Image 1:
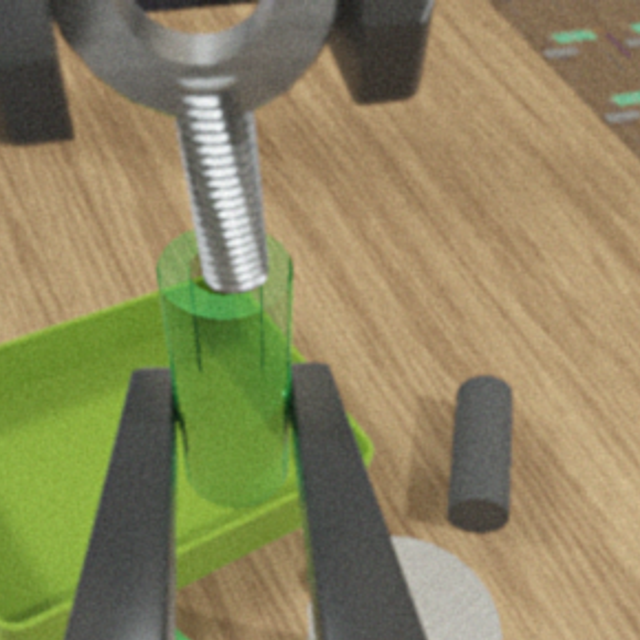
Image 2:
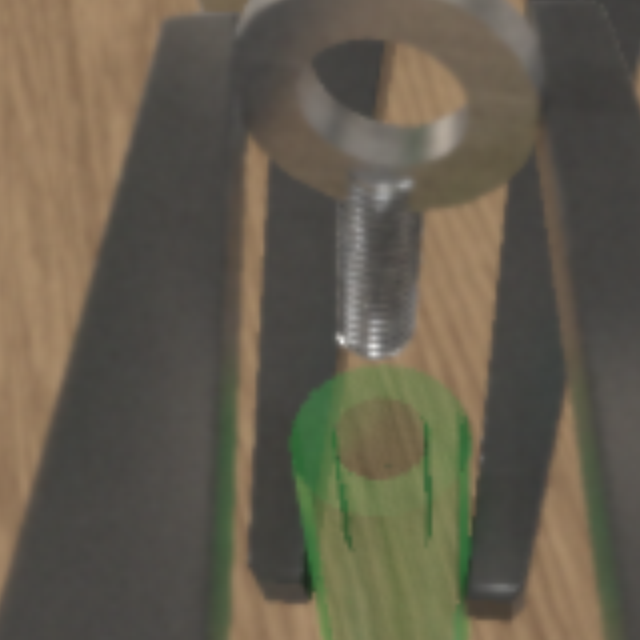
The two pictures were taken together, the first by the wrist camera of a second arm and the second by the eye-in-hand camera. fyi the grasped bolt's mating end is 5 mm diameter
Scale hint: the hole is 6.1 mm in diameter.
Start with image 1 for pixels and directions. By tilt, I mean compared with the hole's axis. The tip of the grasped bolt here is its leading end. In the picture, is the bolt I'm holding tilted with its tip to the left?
No
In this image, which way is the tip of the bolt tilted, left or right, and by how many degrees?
Right, 4 degrees
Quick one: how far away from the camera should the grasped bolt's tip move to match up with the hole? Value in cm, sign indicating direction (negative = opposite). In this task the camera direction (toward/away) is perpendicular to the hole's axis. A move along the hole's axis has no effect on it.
0.52
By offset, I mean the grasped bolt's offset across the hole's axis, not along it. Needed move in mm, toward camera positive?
-5.2 mm
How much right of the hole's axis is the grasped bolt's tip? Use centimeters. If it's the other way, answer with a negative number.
0.09
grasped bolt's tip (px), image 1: (236, 272)
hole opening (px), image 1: (225, 269)
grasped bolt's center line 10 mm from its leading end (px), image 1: (219, 152)
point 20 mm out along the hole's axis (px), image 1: (209, 16)
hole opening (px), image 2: (381, 438)
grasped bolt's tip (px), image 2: (375, 329)
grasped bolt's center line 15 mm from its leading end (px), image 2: (383, 165)
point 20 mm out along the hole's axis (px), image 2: (364, 228)
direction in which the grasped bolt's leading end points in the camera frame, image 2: [-0.11, 0.60, 0.79]
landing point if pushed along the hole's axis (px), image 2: (378, 369)
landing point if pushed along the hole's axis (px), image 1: (238, 314)
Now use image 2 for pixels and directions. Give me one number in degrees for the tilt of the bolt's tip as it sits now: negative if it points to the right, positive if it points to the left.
+4°
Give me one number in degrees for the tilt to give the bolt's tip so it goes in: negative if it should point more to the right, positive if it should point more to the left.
-4°
